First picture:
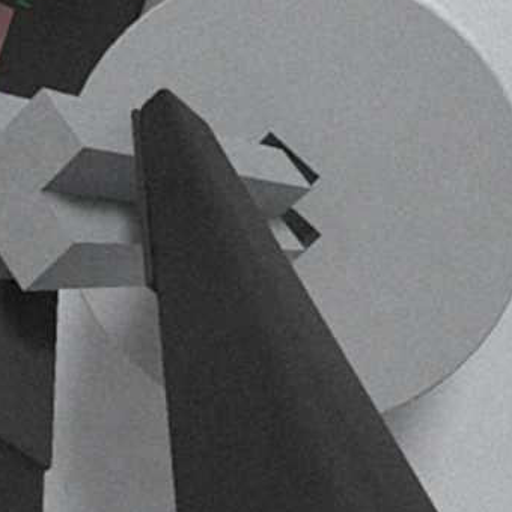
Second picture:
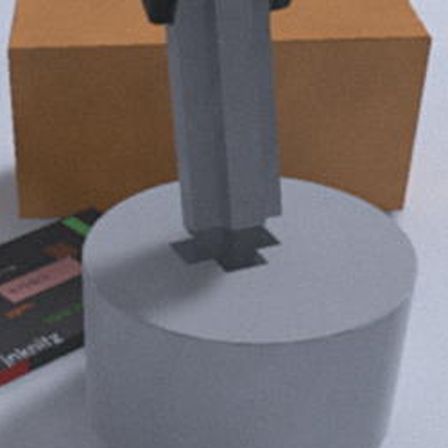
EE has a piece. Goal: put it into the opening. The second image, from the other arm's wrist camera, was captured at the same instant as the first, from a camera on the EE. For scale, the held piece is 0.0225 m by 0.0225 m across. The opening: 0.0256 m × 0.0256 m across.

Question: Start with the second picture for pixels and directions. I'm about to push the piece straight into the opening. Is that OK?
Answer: Not yet. Tilt the piece's tail end 8° to the right and 18° nearer to the camera, pivoting on its tip. Turn it 5° anticlockwise, as seen from its tail end. Shift the piece 1.5 mm to the left. Then guide it straight in.
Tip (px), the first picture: [246, 213]
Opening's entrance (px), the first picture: [244, 207]
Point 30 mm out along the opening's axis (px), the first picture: [210, 251]
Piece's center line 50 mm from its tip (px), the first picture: [92, 196]
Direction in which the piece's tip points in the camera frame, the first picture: [0.51, -0.02, 0.86]
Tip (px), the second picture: [232, 221]
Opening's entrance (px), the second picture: [224, 243]
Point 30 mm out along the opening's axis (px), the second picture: [231, 128]
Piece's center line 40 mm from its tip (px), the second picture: [219, 47]
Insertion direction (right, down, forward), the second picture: [0.04, 0.76, 0.64]
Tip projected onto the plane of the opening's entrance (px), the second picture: [231, 244]
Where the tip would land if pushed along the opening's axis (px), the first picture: [252, 205]
